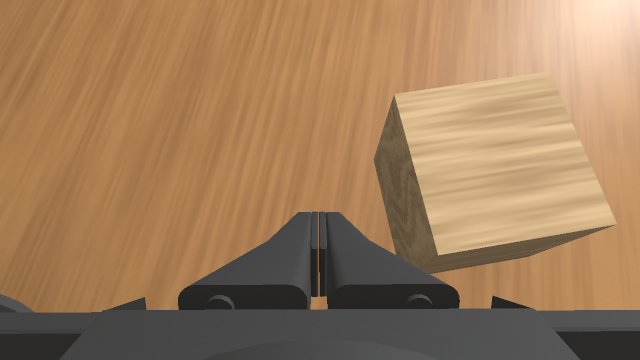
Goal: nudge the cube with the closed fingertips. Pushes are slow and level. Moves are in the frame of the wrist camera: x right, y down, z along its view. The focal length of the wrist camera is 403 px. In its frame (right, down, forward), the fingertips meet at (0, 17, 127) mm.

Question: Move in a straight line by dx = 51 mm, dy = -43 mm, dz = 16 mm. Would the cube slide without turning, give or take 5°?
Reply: No

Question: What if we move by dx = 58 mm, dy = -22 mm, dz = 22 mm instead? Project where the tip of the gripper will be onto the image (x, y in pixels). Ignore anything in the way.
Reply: (475, 164)

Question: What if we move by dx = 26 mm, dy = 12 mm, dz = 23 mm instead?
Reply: (389, 256)
